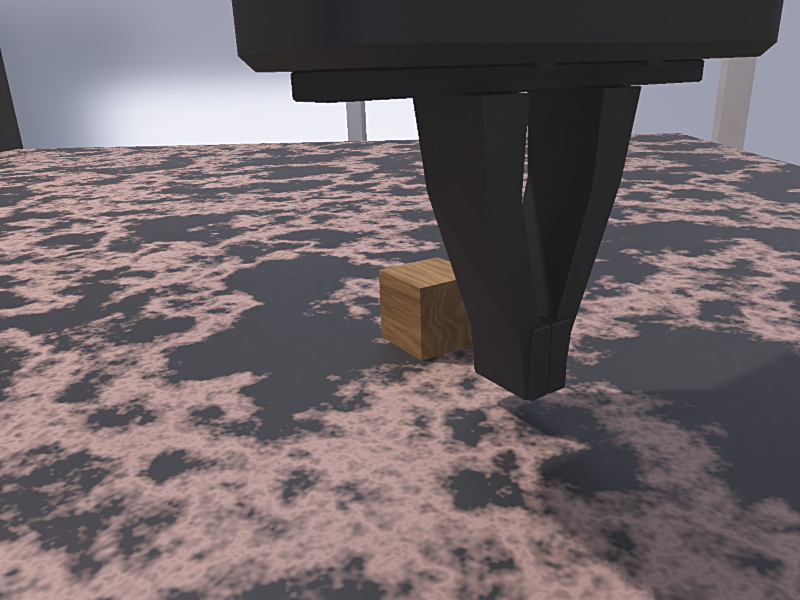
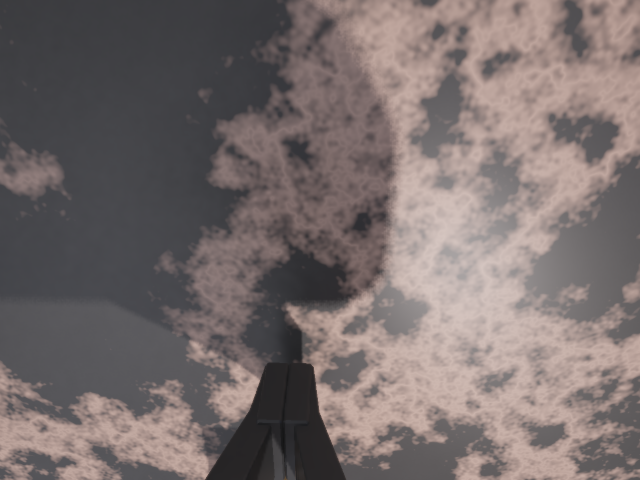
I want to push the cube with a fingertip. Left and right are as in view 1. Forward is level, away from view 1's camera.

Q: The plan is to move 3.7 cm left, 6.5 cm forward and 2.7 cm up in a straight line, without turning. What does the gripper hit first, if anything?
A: The cube
